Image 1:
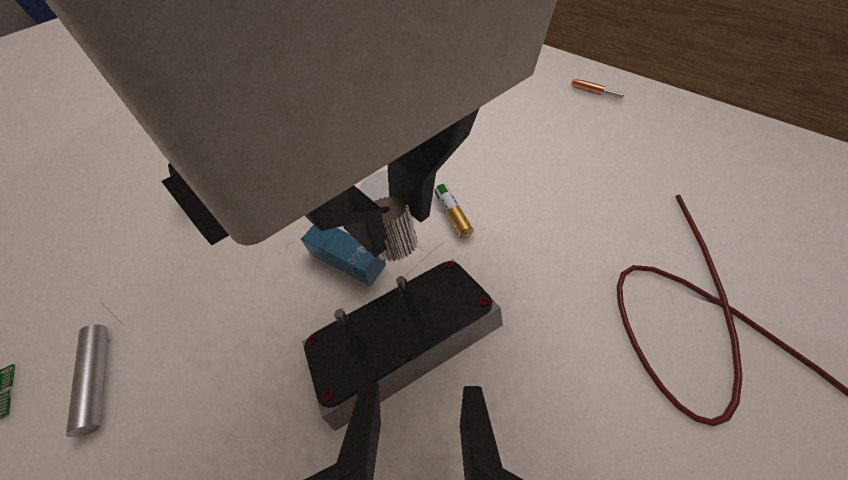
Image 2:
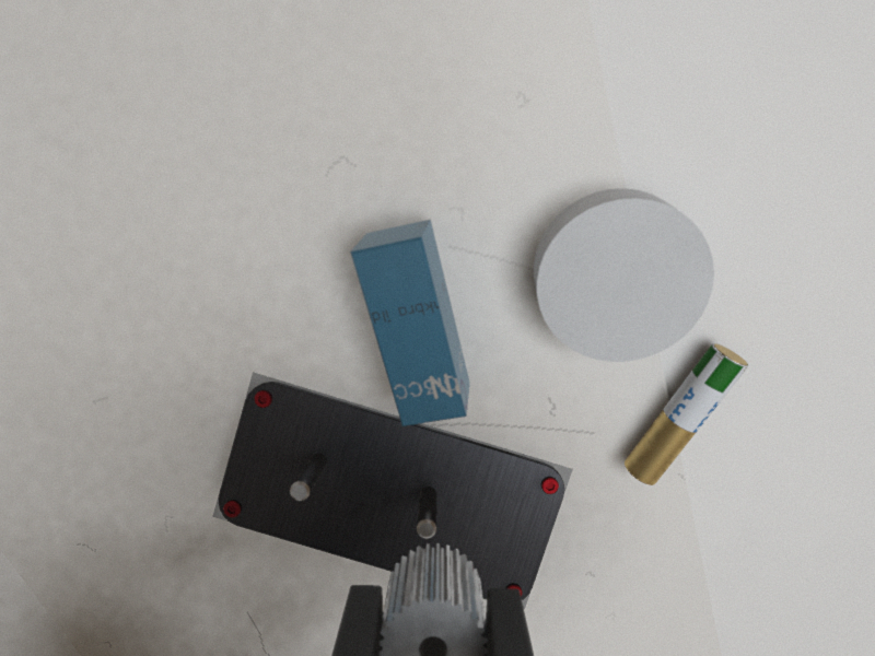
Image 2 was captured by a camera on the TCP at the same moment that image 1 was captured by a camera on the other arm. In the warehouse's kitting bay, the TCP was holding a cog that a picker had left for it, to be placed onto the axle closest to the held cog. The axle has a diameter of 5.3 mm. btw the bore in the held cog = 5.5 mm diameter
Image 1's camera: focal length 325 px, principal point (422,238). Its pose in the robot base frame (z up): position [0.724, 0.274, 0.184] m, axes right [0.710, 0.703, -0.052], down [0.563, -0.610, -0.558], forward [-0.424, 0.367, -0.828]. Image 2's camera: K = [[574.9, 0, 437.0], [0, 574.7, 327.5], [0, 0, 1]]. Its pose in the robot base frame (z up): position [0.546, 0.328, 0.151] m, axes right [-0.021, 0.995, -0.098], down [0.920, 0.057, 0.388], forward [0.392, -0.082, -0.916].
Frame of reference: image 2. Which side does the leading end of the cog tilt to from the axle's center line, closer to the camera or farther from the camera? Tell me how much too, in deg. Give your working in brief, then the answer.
If it were straight, the cog would be seen about 30° from end-on
It's seen about 30° from end-on
Its tail end leans 30 - 30 = 0°
Answer: 0°
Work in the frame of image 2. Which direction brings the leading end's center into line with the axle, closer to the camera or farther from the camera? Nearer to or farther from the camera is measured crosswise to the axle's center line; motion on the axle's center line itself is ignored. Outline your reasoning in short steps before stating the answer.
Image 2: leading end at (434,587), axle at (426,530)
Image 1: leading end at (396,245), axle at (400,278)
Let g be the gap along the axis, d the offset away from image 2's camera, and s the offset to the right in image 2
s ≈ 2.6 mm
In image 2 it looks 12.2 mm out along the axis: 0.43 g + 0.9 d - 0.02 s = 12.2
In image 1 it looks 15.2 mm out along the axis: 0.71 g - 0.64 d + 0.3 s = 15.2
Solving: g = 22.8 mm, d = 2.7 mm
Answer: Closer
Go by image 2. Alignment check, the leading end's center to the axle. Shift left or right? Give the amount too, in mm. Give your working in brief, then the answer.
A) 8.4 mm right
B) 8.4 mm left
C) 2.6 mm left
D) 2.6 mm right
Leading end at (434,587), axle at (426,530)
Gap along the axis ≈ 22.9 mm
Pushed straight on, it lands at (435,540)
Its miss has a component of 9.8 px right
Scale that way ≈ 3.76 px/mm
Offset = 9.8 / 3.76 = 2.6 mm
Answer: C
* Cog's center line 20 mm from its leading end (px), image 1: (384,212)
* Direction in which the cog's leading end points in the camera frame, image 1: [0.20, 0.75, 0.63]
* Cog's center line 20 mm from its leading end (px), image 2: (433,645)
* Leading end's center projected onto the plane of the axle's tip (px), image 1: (407,277)
